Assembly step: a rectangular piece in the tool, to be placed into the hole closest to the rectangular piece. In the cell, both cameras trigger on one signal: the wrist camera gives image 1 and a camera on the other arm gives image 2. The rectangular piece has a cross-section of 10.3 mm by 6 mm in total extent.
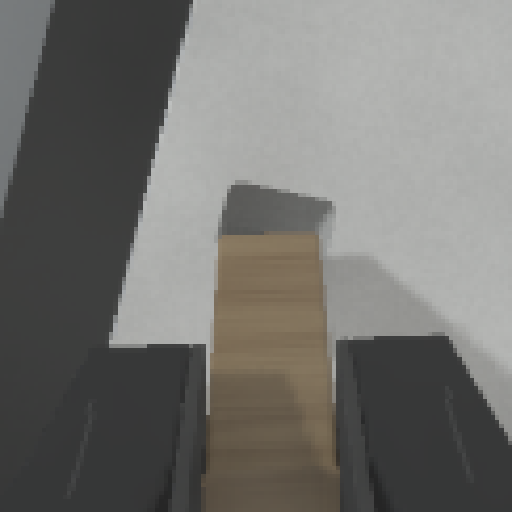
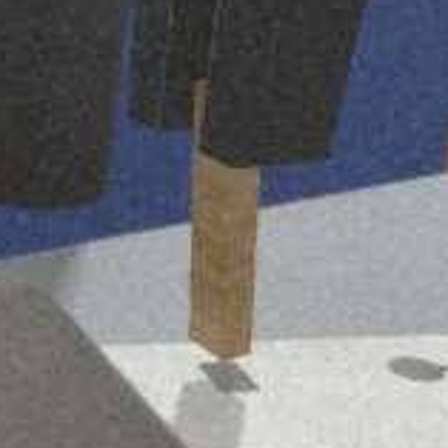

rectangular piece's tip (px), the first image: (269, 261)
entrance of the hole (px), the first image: (276, 225)
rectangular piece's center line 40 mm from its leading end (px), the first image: (271, 473)
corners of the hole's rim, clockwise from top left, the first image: (230, 179), (339, 203), (322, 271), (213, 248)
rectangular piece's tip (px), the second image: (219, 345)
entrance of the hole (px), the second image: (228, 376)
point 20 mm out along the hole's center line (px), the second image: (244, 265)
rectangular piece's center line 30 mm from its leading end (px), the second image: (225, 175)
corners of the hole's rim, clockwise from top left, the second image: (194, 362), (235, 360), (262, 391), (220, 392)
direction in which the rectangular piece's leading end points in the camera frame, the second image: [0.03, 0.91, 0.41]
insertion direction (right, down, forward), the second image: [-0.07, 0.93, 0.36]
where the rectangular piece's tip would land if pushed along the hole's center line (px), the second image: (215, 376)
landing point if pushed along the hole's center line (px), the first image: (269, 245)
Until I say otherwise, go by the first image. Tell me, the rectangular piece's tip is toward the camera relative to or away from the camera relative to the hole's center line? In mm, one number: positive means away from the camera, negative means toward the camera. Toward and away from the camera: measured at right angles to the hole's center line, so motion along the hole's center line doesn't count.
+2
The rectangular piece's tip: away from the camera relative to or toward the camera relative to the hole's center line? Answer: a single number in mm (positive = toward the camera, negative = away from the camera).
-2
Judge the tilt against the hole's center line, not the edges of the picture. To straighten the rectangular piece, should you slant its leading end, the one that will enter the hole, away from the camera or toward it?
away
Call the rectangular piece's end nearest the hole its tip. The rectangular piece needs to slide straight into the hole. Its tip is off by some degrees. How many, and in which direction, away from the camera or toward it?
7 degrees, toward the camera.
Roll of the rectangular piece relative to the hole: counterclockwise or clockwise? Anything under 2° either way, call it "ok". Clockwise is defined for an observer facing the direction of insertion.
counterclockwise
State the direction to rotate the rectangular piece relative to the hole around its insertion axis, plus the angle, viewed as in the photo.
clockwise, 14°
